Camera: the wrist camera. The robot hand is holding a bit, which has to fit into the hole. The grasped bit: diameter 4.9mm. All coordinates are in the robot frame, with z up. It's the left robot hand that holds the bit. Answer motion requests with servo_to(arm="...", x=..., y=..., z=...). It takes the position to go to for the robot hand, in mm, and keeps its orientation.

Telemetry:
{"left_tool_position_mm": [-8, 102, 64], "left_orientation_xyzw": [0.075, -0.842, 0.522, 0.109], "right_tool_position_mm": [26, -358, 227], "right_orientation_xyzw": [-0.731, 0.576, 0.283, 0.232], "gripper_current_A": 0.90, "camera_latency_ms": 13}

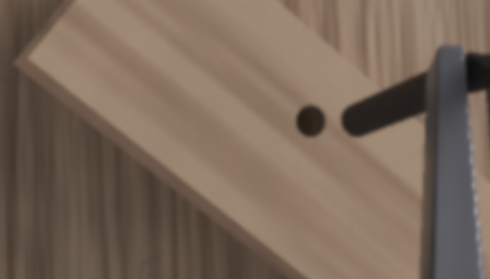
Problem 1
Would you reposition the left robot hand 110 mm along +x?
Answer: servo_to(arm="left", x=102, y=102, z=64)
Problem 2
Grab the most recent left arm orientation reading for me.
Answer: [0.075, -0.842, 0.522, 0.109]
